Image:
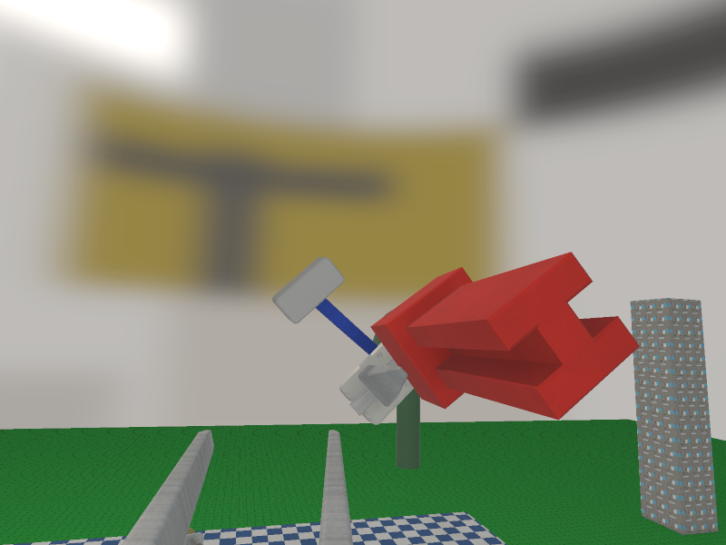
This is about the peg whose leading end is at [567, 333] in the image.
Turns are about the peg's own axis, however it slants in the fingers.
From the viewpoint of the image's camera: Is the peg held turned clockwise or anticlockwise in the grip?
Clockwise
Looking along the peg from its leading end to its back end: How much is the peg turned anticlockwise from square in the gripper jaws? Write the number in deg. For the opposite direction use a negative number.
-7
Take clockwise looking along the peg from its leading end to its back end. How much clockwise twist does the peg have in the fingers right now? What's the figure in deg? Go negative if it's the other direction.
7
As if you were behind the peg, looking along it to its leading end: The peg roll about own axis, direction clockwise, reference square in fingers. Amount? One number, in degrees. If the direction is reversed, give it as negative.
-7
